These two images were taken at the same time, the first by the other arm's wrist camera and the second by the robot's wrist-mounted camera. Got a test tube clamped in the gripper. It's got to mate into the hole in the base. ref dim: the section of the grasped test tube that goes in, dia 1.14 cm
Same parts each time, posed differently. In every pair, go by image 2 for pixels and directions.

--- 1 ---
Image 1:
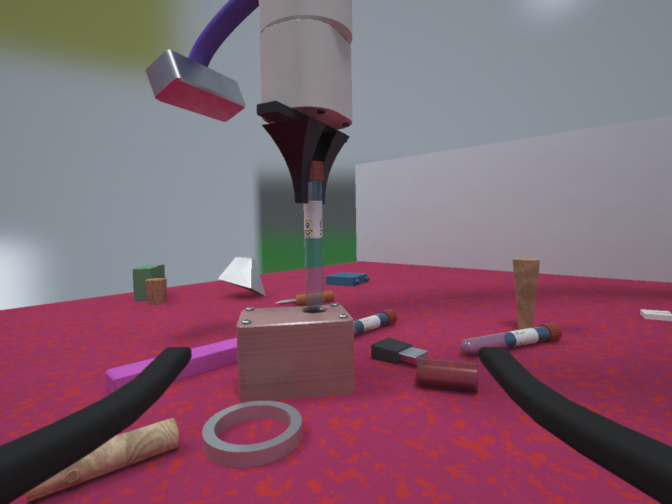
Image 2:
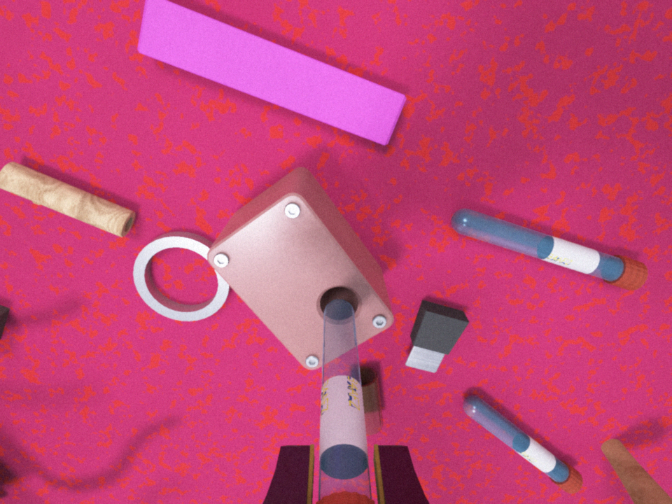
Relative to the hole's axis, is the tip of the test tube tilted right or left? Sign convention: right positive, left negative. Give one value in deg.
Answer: 0

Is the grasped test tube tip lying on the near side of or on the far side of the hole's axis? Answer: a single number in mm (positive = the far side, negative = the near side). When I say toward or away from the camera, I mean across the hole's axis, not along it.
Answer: 0

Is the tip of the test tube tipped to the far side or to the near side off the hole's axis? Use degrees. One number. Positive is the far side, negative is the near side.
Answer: 0

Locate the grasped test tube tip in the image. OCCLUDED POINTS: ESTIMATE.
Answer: (338, 306)

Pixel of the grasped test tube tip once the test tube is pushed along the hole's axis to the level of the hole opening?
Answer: (338, 306)

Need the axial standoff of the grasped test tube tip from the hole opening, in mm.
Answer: 0 mm

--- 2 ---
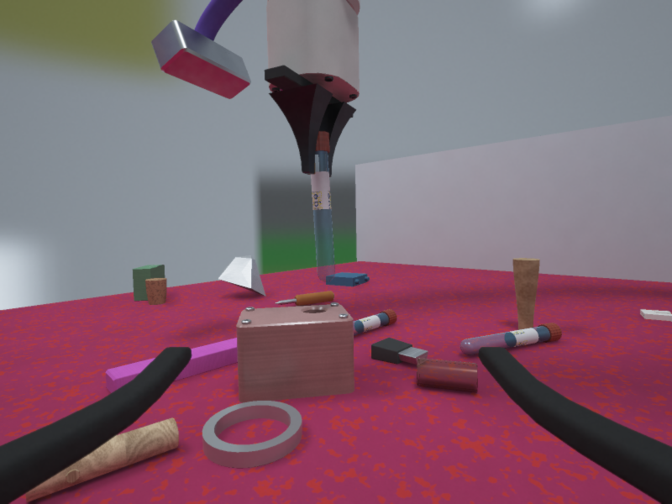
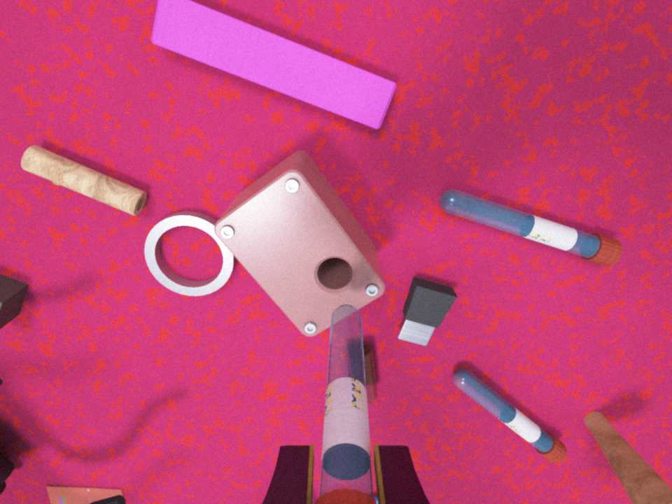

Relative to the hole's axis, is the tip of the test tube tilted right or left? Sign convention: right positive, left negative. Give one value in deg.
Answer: 2

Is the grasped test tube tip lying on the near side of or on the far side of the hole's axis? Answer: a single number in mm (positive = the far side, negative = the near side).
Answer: 7

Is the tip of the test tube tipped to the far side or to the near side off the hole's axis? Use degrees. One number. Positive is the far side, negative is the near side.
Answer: 2

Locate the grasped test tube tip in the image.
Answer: (346, 312)

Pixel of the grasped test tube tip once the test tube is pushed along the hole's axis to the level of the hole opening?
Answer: (345, 290)

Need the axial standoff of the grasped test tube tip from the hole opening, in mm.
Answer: 18 mm

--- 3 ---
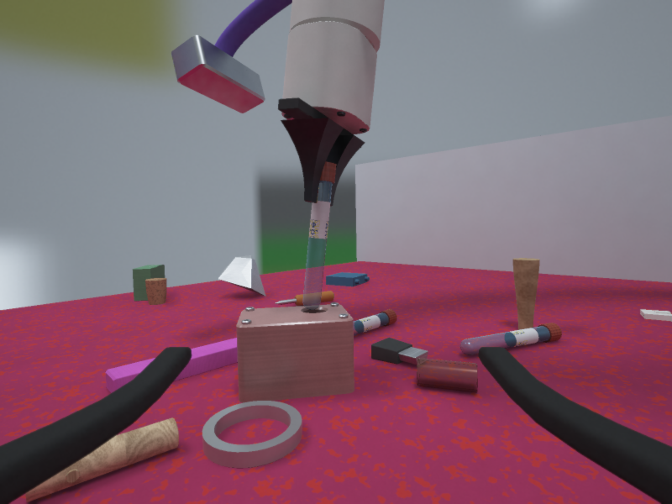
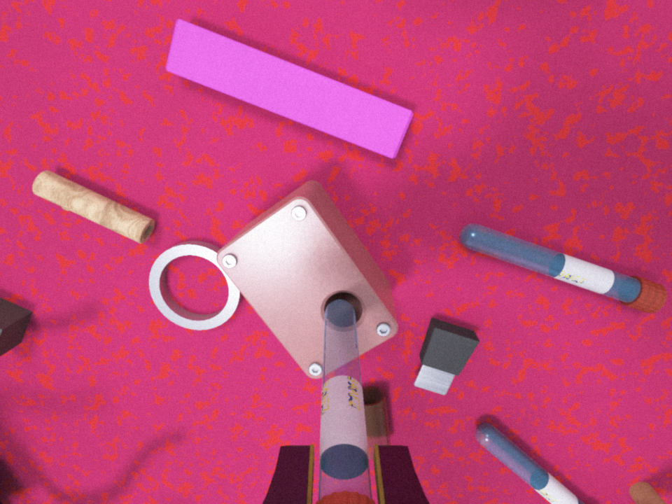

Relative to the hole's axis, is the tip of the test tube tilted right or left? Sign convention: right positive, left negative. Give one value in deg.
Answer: -4

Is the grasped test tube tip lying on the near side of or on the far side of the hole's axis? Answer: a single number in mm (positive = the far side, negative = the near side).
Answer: -2

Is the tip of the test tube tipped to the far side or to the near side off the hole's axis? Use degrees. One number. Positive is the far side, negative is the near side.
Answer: -5

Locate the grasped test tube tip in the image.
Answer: (339, 307)

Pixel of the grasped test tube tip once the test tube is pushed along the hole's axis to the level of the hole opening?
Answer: (339, 306)

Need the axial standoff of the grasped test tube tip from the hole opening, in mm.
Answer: 0 mm
